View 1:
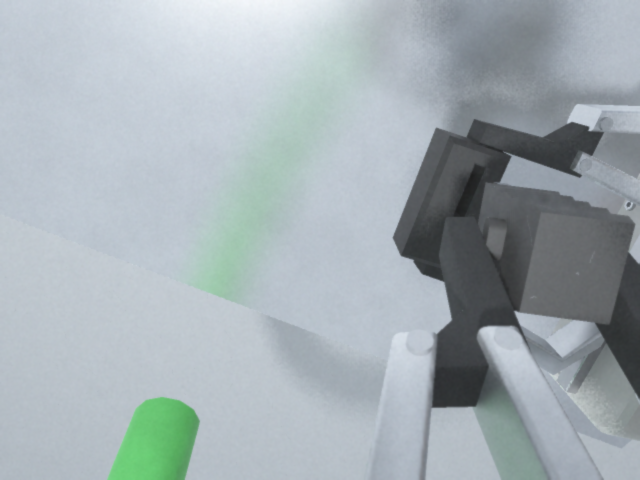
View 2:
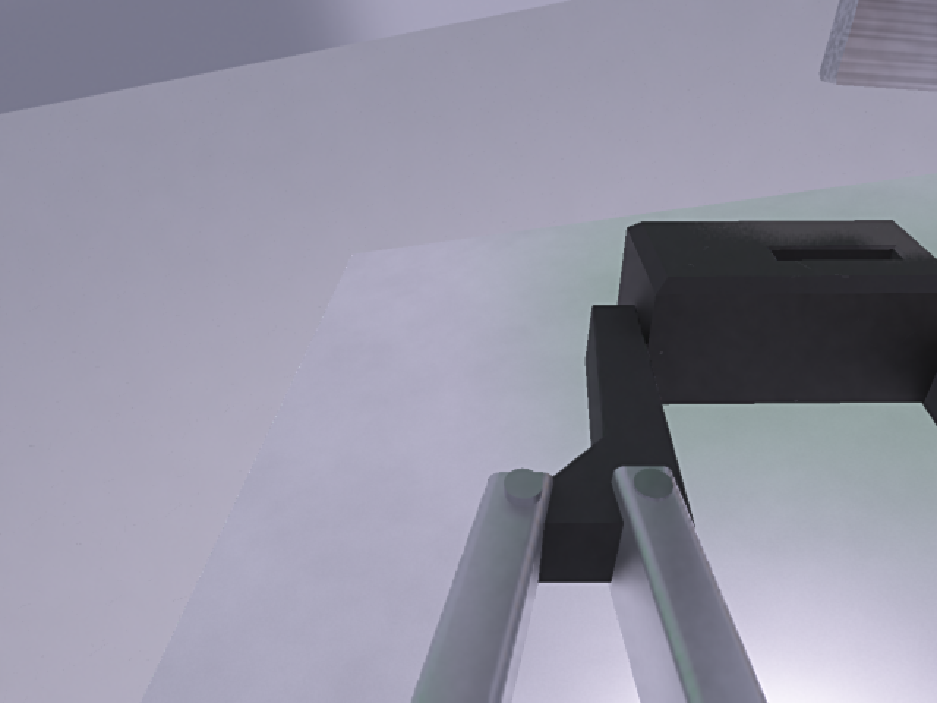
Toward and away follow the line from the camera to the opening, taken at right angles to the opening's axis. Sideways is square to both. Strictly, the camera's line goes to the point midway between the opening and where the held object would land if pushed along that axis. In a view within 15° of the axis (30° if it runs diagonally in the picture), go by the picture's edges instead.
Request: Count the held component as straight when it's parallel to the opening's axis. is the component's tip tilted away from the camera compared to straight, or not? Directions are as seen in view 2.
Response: no
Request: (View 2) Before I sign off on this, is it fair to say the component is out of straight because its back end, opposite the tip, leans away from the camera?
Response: Yes
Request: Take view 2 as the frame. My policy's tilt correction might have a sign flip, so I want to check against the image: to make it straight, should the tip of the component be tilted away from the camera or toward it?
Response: The tip should be tilted away from the camera.
